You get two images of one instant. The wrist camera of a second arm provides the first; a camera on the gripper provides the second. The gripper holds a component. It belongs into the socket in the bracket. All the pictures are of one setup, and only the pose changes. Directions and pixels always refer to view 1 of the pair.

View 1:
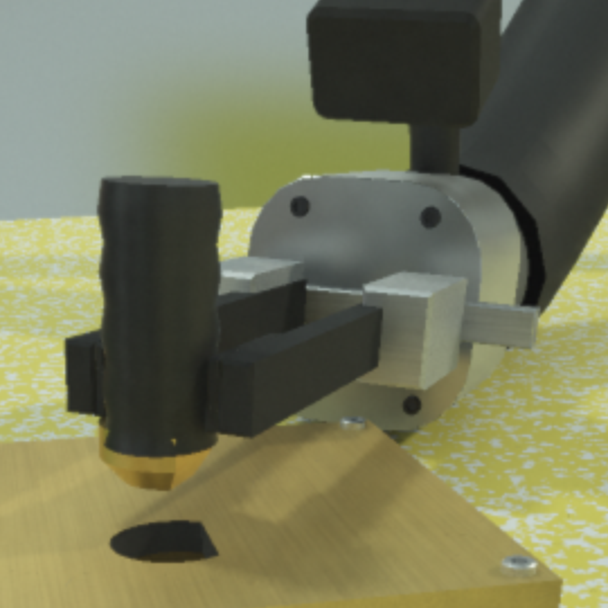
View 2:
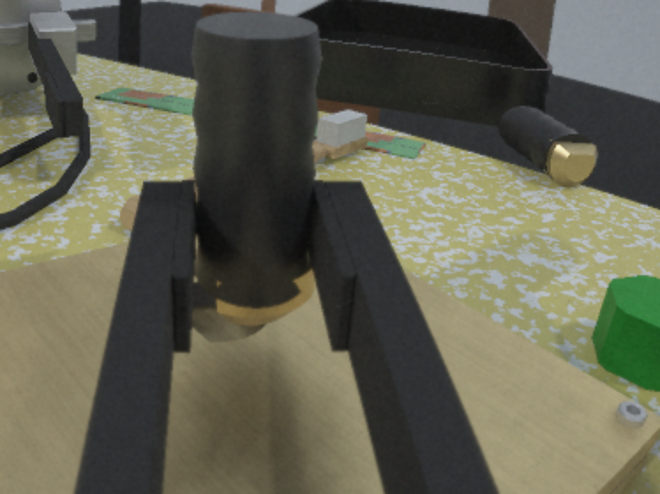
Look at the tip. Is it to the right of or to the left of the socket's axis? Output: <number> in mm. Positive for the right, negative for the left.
-1.6

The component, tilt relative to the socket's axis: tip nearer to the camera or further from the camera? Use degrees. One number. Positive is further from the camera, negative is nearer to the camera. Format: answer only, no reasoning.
0

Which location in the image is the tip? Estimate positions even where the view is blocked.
(161, 479)

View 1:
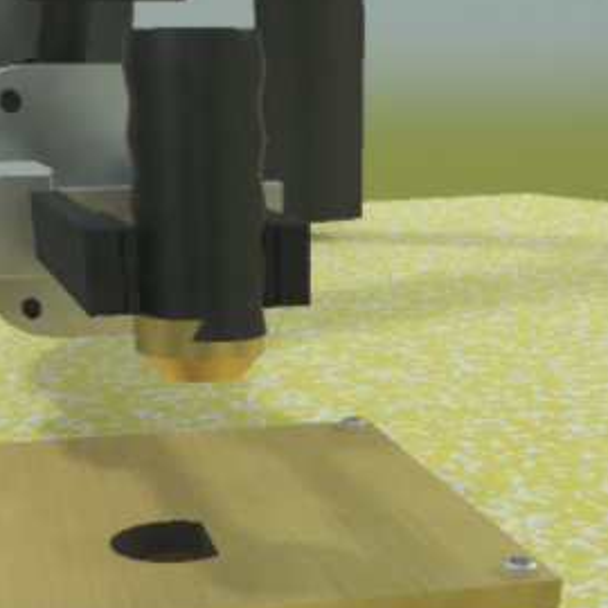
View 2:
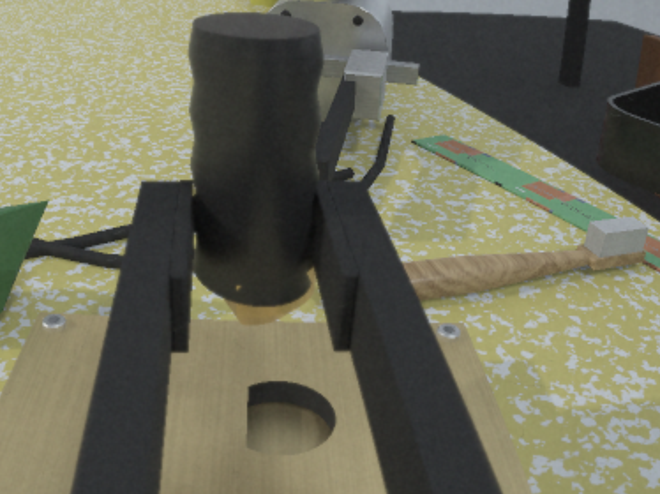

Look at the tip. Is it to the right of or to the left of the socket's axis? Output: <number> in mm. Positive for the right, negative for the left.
+6.4

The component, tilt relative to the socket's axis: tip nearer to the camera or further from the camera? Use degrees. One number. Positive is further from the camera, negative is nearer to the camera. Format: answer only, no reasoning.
0

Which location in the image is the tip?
(202, 373)

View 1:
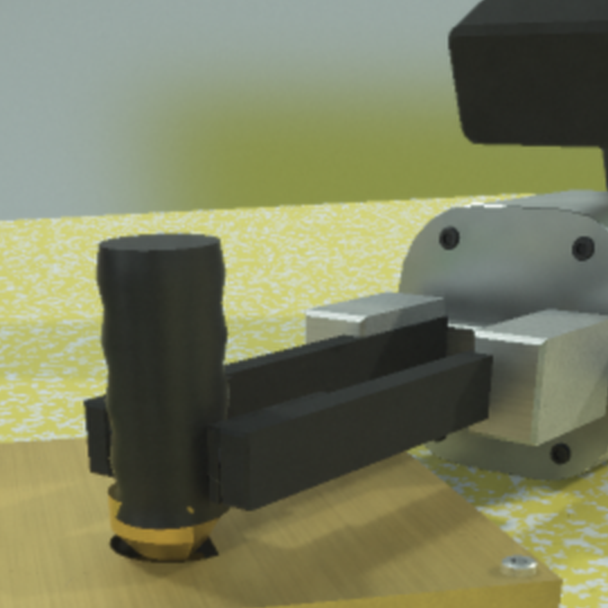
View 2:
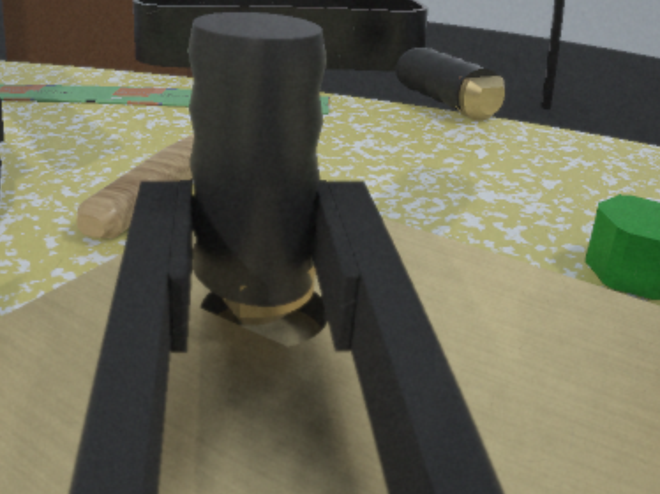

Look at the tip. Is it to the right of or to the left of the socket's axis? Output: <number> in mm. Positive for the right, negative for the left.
+0.4

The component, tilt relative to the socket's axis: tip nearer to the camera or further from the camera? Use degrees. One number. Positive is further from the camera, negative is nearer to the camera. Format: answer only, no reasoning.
0

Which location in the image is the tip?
(176, 546)

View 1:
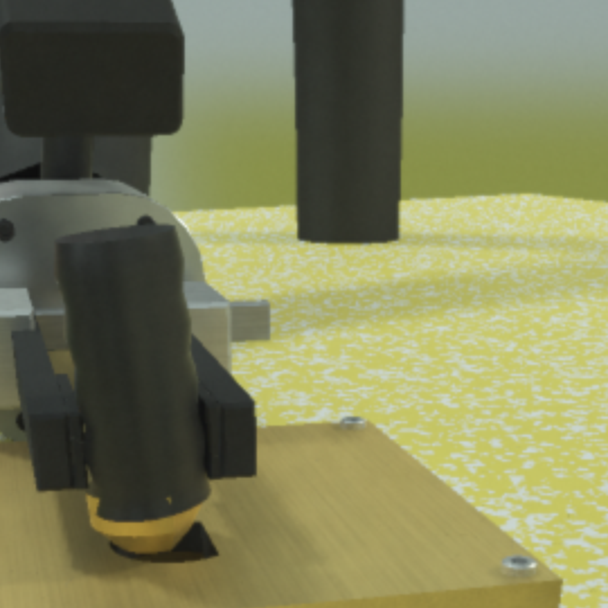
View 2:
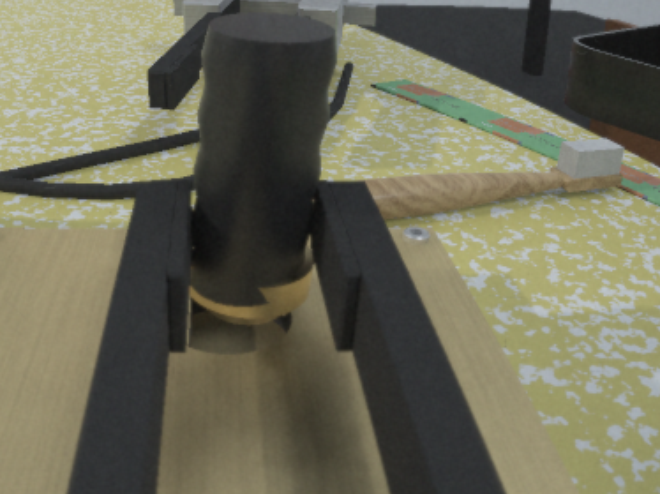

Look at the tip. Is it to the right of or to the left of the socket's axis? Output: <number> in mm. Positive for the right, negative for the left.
-2.6

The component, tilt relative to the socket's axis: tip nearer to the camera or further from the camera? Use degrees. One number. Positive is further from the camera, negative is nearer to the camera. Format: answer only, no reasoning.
-1

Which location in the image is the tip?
(158, 538)
